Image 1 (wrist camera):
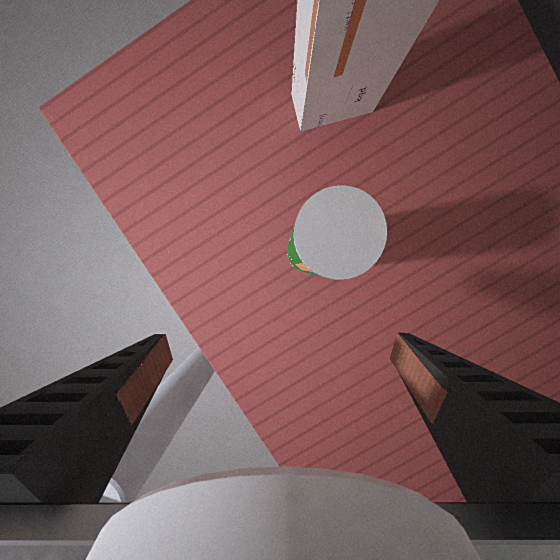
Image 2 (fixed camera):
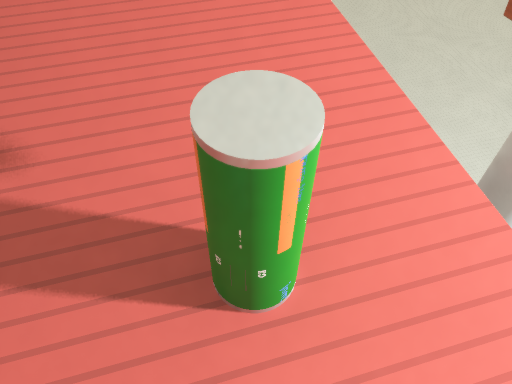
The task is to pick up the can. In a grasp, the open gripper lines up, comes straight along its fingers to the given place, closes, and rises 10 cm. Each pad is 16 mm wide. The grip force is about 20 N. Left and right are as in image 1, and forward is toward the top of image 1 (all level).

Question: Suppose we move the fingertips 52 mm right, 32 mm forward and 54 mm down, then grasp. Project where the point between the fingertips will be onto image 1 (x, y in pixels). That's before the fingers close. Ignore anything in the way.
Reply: (351, 275)

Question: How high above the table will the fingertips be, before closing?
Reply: 102 mm

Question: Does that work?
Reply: No

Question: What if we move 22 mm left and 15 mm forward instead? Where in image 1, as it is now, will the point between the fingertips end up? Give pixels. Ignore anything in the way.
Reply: (235, 314)

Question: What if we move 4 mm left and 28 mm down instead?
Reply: (274, 328)

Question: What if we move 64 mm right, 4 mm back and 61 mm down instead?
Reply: (363, 320)

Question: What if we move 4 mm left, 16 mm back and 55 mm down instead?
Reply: (275, 338)

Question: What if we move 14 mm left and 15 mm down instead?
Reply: (256, 335)

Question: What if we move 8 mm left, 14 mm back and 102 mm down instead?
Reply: (272, 319)

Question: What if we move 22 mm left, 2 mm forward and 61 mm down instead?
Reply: (252, 312)

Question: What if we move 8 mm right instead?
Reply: (297, 346)
